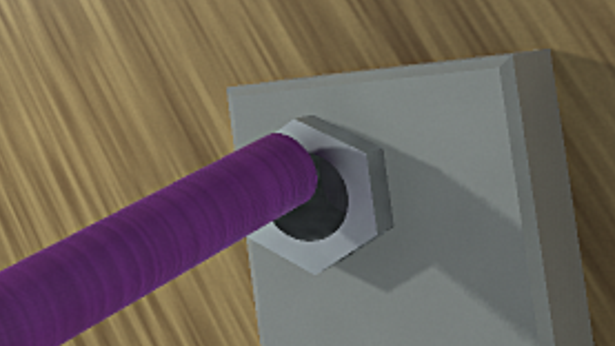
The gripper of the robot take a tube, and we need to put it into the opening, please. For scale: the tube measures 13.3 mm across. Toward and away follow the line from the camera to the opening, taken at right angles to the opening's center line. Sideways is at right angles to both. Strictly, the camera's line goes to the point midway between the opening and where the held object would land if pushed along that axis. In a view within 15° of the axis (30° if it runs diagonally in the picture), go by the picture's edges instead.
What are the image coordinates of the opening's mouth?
[304, 196]
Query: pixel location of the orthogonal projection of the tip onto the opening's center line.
[291, 201]
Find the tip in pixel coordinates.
[284, 168]
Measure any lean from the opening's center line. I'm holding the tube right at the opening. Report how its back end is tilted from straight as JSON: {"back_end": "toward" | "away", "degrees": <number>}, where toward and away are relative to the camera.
{"back_end": "away", "degrees": 18.2}
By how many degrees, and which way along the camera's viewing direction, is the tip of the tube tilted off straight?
18.2° toward the camera
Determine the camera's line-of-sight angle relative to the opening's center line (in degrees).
24.9
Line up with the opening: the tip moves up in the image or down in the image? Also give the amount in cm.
0.57 cm down
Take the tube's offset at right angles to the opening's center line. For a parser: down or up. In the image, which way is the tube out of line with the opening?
up
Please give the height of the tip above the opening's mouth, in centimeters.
0.57
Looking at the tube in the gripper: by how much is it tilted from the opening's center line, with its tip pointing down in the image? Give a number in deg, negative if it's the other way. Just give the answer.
-7.9
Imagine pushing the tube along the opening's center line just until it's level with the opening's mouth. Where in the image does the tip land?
[298, 164]
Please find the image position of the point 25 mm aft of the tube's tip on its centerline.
[189, 220]
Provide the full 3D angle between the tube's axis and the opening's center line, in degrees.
19.8
